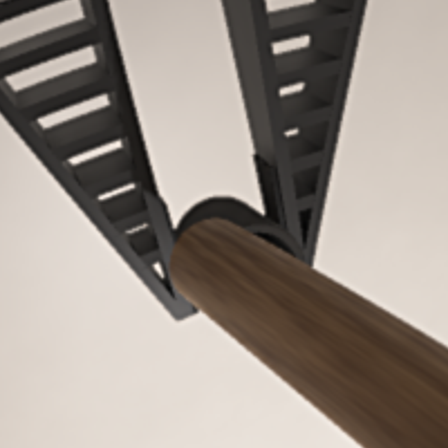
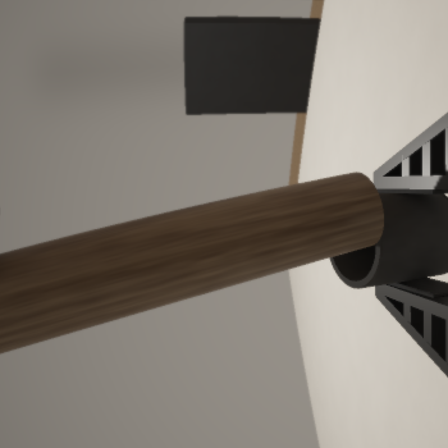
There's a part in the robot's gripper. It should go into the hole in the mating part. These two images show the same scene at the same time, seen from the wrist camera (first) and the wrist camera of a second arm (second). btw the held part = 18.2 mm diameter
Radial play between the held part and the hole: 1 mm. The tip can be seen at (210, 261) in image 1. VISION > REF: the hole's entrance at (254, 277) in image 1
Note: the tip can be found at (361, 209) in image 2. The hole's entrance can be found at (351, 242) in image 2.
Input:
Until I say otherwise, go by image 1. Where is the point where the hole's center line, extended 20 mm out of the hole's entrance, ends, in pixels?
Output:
(287, 308)
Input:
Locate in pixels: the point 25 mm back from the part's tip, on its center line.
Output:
(268, 301)
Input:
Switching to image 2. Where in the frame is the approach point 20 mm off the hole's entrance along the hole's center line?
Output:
(282, 249)
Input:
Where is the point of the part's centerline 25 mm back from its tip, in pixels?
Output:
(267, 232)
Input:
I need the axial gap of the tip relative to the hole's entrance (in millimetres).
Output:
2.7
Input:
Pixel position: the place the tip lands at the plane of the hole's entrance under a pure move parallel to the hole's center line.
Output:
(370, 208)
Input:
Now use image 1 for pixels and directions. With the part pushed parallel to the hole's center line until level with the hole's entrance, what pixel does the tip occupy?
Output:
(207, 257)
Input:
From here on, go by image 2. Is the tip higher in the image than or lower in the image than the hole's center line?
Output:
higher
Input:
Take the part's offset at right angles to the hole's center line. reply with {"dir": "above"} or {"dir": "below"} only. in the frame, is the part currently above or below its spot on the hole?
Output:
{"dir": "above"}
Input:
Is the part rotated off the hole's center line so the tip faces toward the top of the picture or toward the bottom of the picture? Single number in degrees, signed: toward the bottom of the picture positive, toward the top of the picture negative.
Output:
-9
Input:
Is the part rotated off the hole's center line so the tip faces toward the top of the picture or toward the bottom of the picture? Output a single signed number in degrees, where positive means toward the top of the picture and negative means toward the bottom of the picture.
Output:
9
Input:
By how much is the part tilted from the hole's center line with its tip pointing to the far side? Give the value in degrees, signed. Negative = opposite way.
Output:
-5
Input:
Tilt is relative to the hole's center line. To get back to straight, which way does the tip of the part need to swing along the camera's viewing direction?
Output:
Away from the camera
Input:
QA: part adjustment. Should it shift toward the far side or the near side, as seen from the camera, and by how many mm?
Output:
Far side, 9.0 mm
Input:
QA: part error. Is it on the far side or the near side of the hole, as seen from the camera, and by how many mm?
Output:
Near side, 9.0 mm
